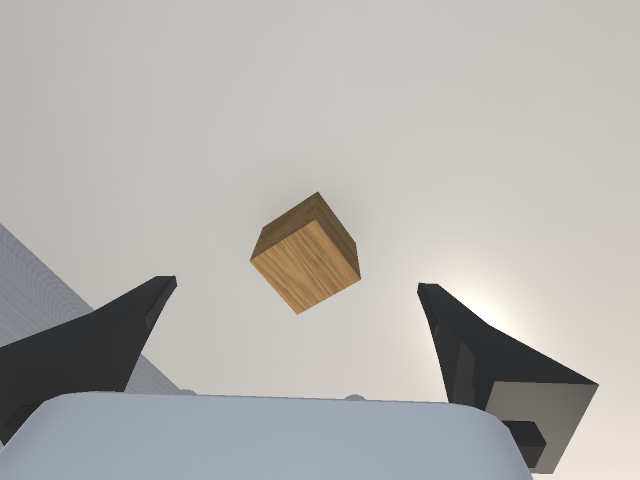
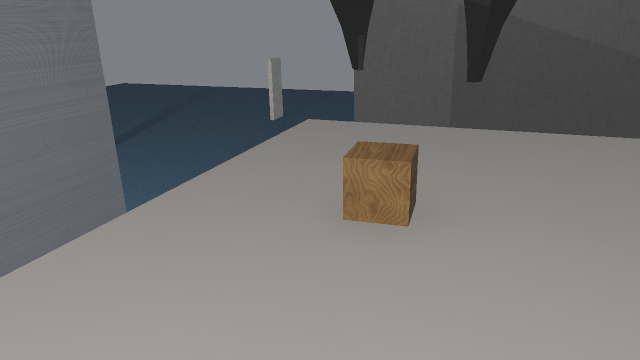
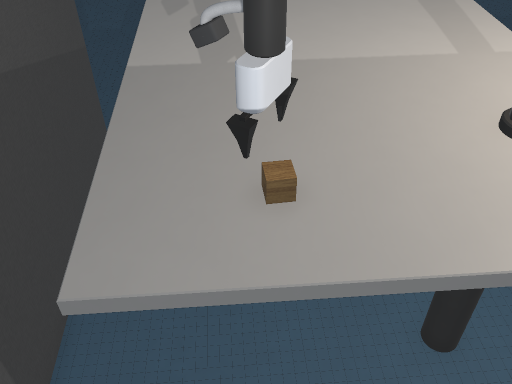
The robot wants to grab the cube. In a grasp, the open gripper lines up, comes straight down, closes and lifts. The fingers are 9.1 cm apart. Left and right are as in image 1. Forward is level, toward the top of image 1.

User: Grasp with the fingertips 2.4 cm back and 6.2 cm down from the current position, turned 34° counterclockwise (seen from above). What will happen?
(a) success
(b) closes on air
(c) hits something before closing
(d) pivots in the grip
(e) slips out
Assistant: a
